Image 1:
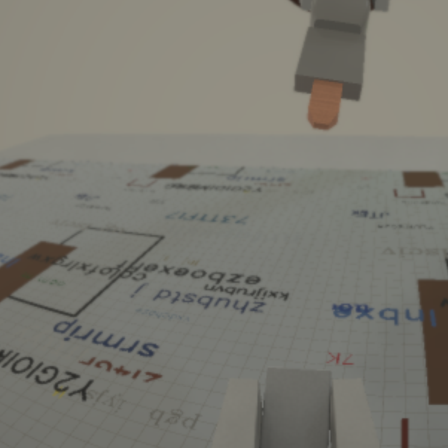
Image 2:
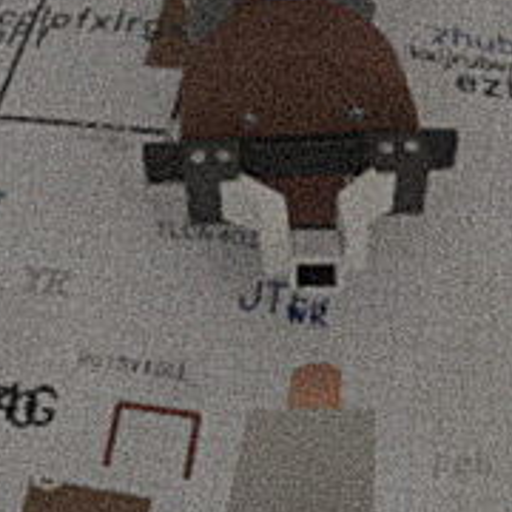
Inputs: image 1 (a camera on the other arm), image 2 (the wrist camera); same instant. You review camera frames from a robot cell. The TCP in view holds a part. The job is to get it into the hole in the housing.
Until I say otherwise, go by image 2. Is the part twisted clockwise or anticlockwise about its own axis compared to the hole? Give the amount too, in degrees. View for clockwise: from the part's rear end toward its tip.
4° anticlockwise
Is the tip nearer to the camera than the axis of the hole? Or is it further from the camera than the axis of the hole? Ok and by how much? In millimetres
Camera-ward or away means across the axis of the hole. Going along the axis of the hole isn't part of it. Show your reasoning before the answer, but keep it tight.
Image 2: tip at [318, 368], hole at [316, 275]
Image 1: tip at [321, 126], hole at [299, 372]
Let g be the gap along the axis, d the offset away from image 2's camera, and s the offset to the right in image 2
s ≈ -1.2 mm
In image 2 it looks 18.3 mm out along the axis: 0.45 g + 0.89 d + 0.01 s = 18.3
In image 1 it looks 70.1 mm out along the axis: 0.98 g - 0.22 d + 0.01 s = 70.1
Solving: g = 68.4 mm, d = -14.0 mm
So: 14.0 mm nearer
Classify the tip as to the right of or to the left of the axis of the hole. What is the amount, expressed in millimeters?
1.2 mm left
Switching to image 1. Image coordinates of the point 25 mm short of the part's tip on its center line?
[329, 76]
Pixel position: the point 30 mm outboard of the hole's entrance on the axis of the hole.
[306, 264]
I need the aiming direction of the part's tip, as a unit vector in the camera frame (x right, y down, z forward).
[-0.16, 0.73, -0.66]
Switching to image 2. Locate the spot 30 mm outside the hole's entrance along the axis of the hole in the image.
[321, 329]
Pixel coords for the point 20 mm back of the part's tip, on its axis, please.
[312, 429]
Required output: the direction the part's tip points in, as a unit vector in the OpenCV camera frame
[0.15, -0.45, 0.88]
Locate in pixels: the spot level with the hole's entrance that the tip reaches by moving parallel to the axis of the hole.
[307, 230]
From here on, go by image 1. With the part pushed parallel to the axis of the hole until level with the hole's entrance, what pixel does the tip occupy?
[310, 359]
